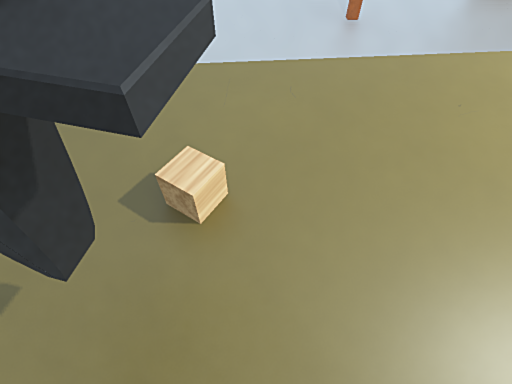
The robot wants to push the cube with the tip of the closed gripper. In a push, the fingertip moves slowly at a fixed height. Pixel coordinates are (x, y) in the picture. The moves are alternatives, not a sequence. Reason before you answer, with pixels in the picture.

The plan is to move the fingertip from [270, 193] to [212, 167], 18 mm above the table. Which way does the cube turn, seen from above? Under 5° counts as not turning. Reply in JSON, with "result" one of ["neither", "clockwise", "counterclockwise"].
Center of mass: [194, 184]
Looking along the push, its line passes 14 mm right of the center of mass.
Pushing on the right turns it counterclockwise.
Answer: {"result": "counterclockwise"}

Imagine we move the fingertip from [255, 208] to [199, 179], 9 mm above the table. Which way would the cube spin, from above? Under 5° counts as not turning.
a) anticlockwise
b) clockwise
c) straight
Center of mass: [194, 184]
Looking along the push, its line passes 8 mm right of the center of mass.
Pushing on the right turns it counterclockwise.
Answer: a
